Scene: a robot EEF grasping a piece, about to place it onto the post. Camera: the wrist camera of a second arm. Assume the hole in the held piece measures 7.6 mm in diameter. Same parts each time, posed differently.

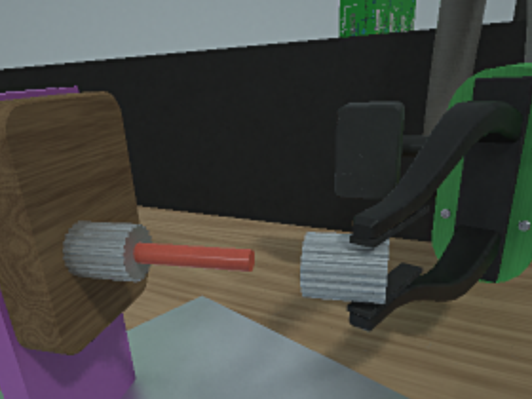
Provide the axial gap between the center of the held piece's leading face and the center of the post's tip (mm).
17.5

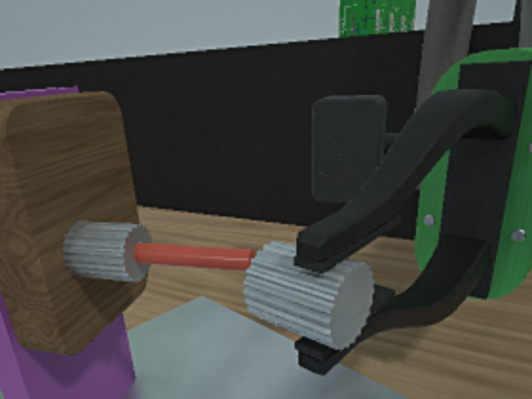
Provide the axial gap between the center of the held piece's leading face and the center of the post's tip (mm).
12.6

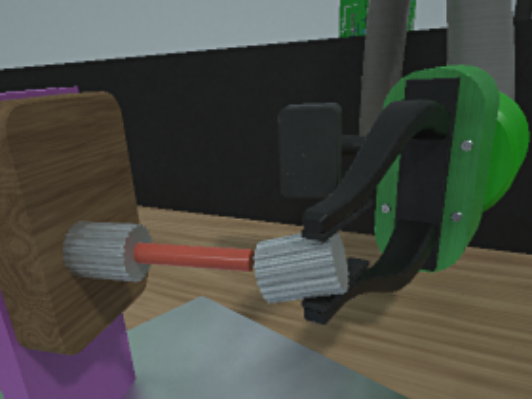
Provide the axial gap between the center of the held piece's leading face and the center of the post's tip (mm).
4.8

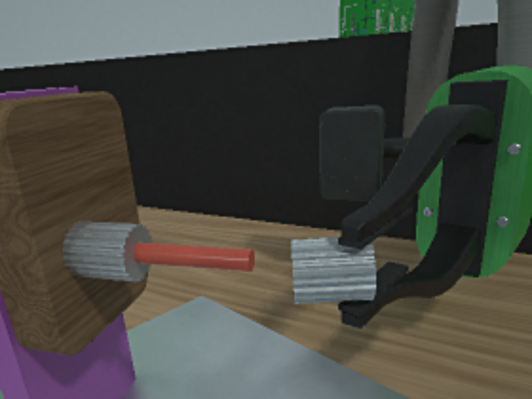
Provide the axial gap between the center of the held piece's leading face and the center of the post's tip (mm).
13.3

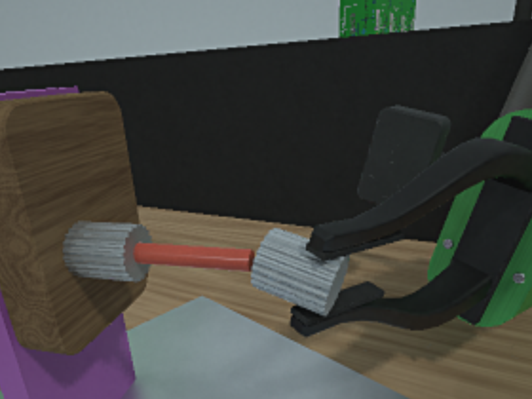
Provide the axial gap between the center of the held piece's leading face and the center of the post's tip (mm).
4.8

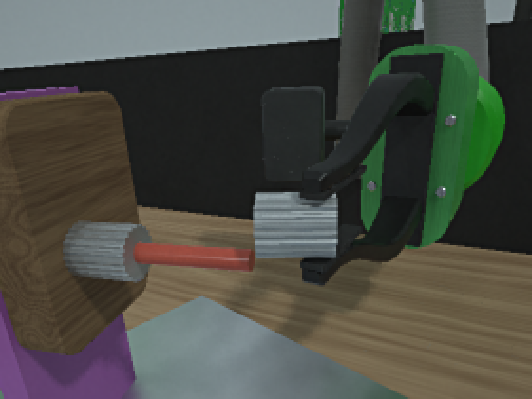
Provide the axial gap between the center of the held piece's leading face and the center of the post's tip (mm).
2.0

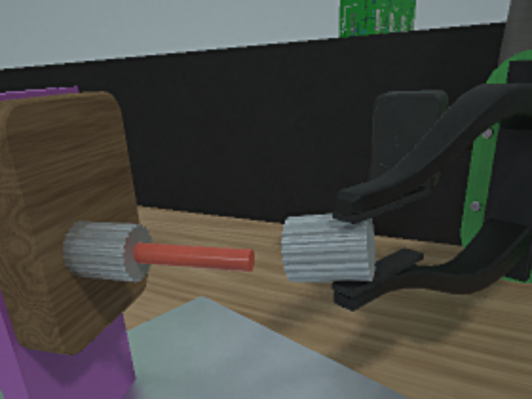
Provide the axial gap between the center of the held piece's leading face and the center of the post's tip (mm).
13.0

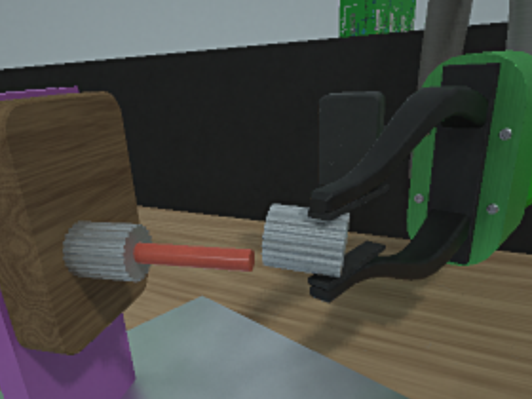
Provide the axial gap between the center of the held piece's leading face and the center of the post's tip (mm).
4.9
